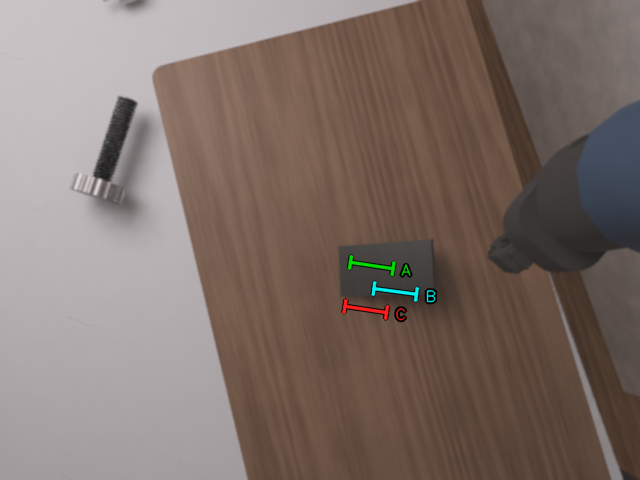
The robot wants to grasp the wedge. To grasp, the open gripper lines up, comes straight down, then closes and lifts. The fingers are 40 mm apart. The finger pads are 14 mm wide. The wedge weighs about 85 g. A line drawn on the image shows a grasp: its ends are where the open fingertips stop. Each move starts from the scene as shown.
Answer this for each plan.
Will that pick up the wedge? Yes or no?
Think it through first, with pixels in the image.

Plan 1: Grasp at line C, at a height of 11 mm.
Open fingertips: (344, 306) and (386, 312)
Way in: clear.
Between the pads: nothing. They close 5 mm to the side of it.
Answer: No

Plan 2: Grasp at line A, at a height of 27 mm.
Open fingertips: (350, 262) and (393, 268)
Way in: a finger hits the wedge at (405, 263).
Answer: No
